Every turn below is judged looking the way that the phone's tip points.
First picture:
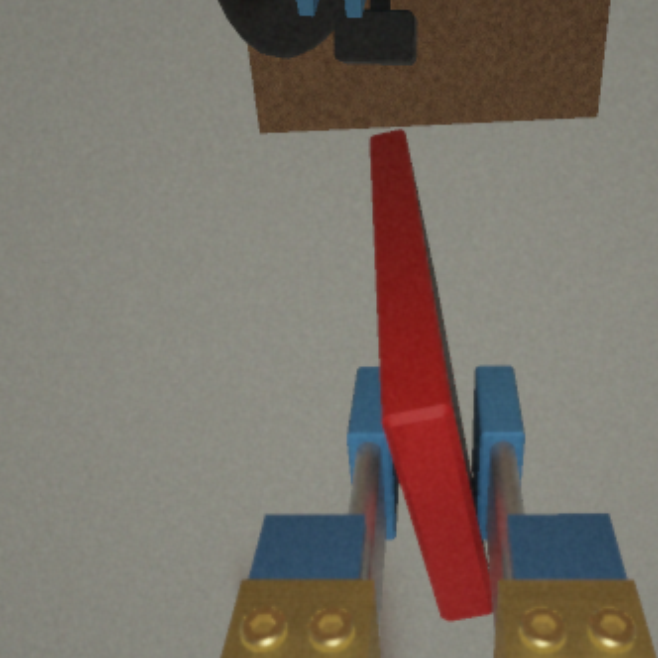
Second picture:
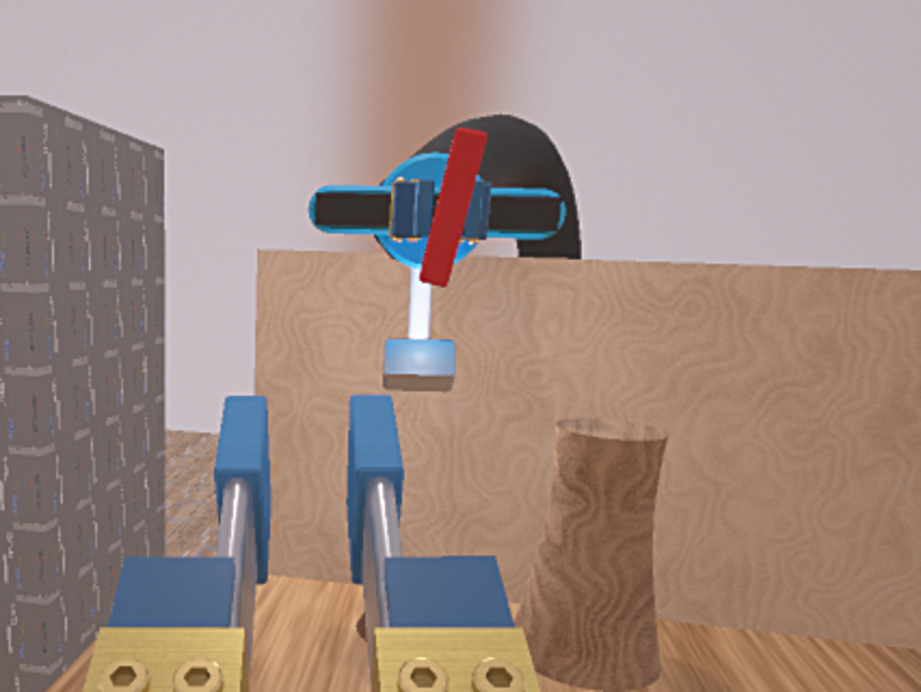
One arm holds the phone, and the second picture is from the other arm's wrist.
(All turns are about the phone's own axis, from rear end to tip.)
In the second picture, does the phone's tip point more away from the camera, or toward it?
Toward
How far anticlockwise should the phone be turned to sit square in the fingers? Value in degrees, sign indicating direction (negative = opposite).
-10
